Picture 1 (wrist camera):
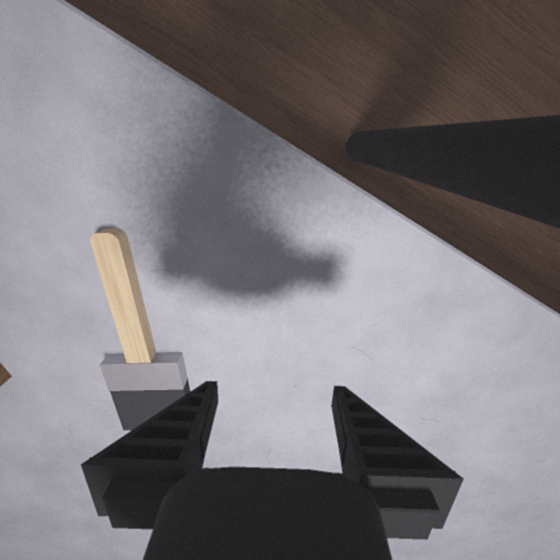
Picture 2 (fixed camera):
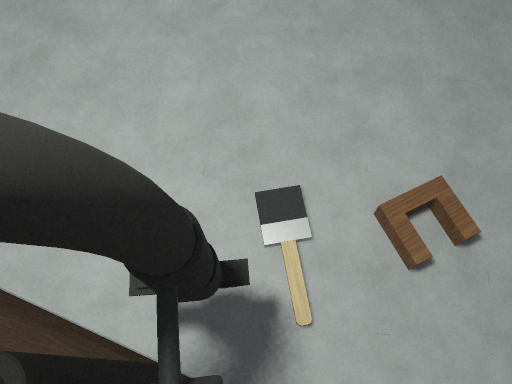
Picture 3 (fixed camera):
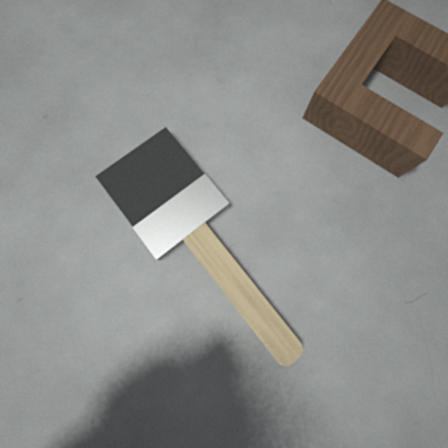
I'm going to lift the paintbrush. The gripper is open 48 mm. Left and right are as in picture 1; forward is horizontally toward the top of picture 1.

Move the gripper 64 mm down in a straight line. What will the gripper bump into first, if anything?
Nothing
